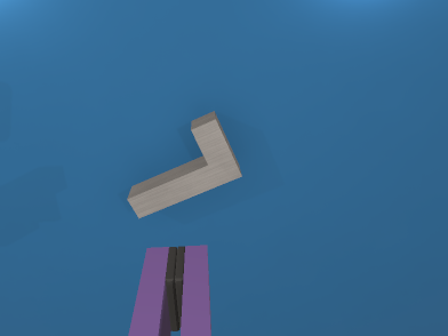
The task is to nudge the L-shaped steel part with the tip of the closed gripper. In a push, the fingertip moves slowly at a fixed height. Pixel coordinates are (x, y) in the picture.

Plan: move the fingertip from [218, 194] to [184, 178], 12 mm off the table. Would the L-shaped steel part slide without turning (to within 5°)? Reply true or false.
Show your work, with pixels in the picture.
In the picture, it goes mostly left.
The center of mass is at [191, 170].
The push's line passes below the center of mass.
Pushing left, below the center of mass, turns it clockwise.
Answer: false
